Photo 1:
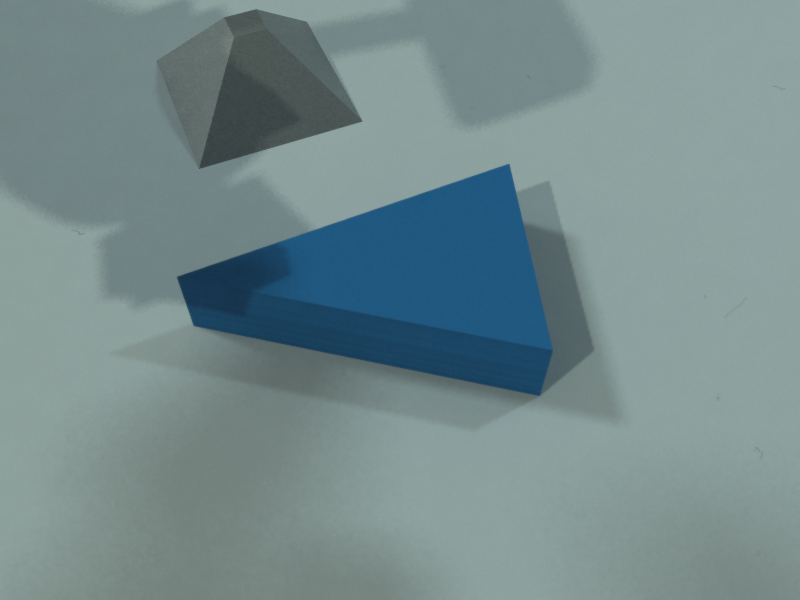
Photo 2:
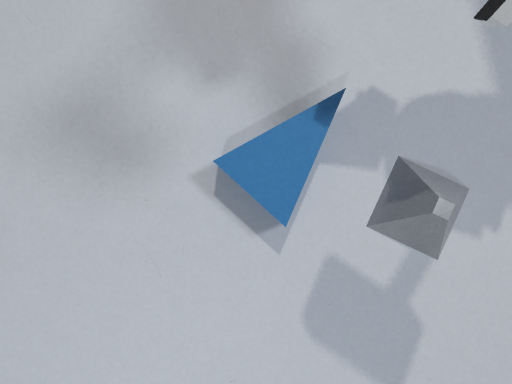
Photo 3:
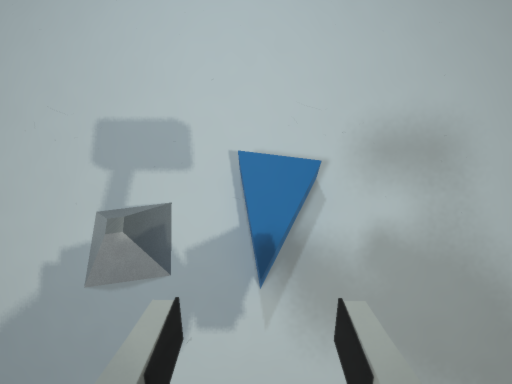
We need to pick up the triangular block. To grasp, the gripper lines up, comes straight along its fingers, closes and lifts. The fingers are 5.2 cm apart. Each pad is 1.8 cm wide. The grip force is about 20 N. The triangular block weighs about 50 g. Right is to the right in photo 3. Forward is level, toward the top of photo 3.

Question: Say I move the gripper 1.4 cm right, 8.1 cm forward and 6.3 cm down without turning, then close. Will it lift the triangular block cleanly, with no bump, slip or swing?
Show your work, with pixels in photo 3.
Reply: Open fingertips: [240, 200] and [318, 200]
Their height above the table: 1.2 cm
Way in: clear.
The fingers overlap it by 2.5 cm from their tips.
Width at the pads: 4.1 cm
Once gripped, the pads press on it about 20° from head-on.
Weight: about 50 g
Center of mass: [273, 198]
The pads can hold that.
Answer: Yes.

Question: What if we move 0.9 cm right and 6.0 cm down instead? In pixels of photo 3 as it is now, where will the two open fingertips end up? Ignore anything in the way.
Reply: [224, 335] and [325, 335]

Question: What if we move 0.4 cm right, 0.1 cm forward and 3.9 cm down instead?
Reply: [210, 329] and [324, 330]

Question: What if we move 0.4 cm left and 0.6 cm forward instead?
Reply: [171, 299] and [321, 300]

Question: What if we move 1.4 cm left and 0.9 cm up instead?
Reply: [129, 314] and [295, 315]
